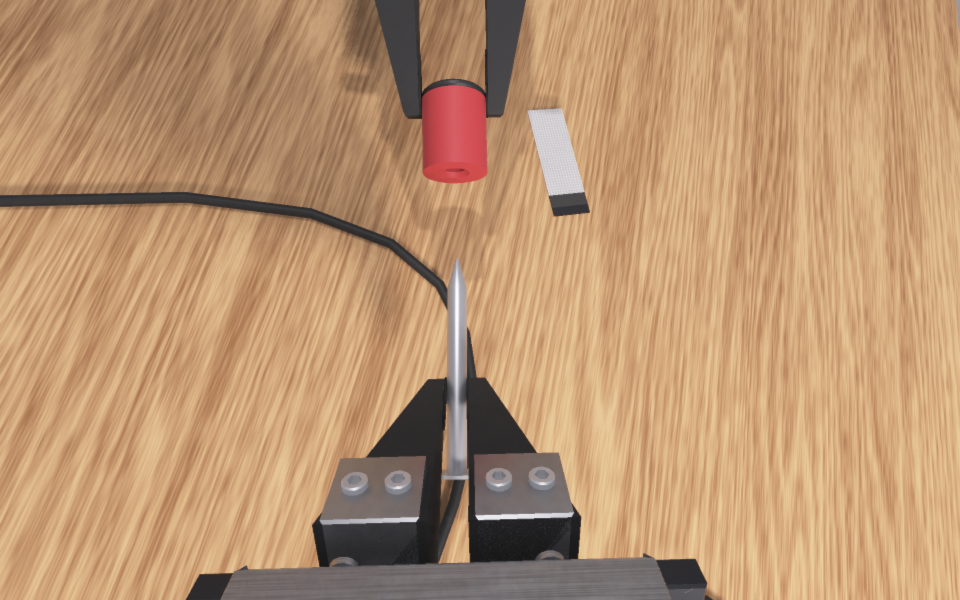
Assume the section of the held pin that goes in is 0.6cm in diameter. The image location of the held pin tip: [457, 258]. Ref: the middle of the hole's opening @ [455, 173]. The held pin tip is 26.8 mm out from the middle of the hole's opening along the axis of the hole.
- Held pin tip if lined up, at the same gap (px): [456, 258]

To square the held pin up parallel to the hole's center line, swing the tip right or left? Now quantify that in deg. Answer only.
Left, 1°

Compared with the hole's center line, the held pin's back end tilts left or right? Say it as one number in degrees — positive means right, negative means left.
-1
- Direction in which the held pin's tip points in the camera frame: [-0.01, -0.99, 0.17]

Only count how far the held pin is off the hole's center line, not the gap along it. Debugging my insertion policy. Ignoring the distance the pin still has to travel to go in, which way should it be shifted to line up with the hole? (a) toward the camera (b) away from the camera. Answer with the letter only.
a
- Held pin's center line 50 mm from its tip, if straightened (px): [460, 422]
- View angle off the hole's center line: 71°
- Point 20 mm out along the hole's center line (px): [456, 236]
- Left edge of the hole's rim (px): [445, 173]
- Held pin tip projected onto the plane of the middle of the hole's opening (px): [455, 175]

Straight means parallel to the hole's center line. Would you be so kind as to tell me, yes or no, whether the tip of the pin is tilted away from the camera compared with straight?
Yes
